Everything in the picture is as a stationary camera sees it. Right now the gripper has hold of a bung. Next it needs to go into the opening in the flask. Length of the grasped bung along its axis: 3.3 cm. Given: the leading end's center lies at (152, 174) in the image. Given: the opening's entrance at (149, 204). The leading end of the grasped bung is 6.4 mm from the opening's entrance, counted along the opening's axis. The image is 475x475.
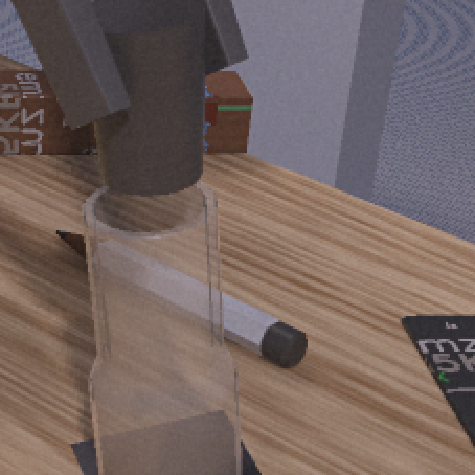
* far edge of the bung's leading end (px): (151, 153)
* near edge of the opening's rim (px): (151, 231)
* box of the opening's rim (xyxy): [93, 178, 206, 232]
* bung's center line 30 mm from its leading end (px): (142, 27)
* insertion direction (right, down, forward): [0.07, 0.78, 0.62]
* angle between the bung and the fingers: 28 deg
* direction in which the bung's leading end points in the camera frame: [0.07, 0.80, 0.59]
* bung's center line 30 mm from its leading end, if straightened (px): (141, 29)

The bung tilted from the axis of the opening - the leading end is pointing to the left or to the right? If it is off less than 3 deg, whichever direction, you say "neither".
neither

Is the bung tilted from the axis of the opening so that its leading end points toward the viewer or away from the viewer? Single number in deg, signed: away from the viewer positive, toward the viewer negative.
-2
